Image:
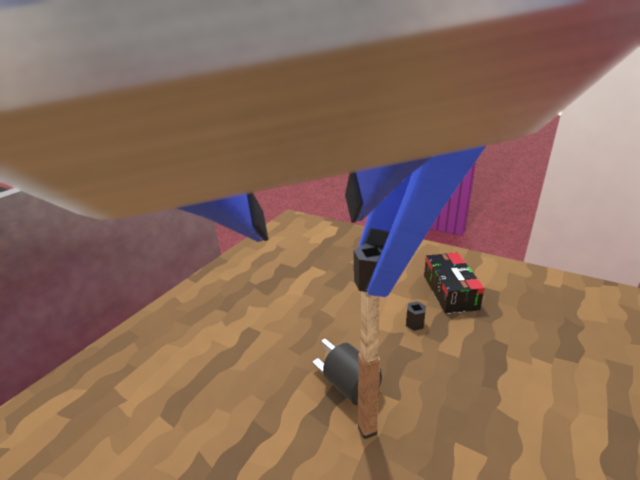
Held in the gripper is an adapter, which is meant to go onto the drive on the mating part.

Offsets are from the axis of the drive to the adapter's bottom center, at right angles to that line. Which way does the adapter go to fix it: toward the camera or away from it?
Away from the camera, 1.7 mm.
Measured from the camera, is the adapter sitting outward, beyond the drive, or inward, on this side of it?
Inward
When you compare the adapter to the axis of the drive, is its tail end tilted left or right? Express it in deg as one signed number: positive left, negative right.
0
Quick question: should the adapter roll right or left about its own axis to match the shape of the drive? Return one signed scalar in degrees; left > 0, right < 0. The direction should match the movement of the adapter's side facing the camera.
-8
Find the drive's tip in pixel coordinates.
[370, 291]
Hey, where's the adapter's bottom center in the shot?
[370, 283]
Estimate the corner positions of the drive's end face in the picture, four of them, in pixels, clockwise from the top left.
[360, 289], [373, 285], [380, 293], [367, 297]
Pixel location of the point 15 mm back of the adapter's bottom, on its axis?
[371, 263]
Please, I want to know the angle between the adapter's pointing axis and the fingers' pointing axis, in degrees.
21
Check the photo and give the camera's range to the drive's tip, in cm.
25.6 cm
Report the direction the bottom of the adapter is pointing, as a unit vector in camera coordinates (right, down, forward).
[0.05, 0.87, 0.50]
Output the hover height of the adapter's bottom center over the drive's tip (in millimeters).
7.3
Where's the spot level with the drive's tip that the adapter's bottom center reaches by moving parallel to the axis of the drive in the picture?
[370, 293]
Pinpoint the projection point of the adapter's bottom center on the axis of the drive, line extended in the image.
[370, 282]
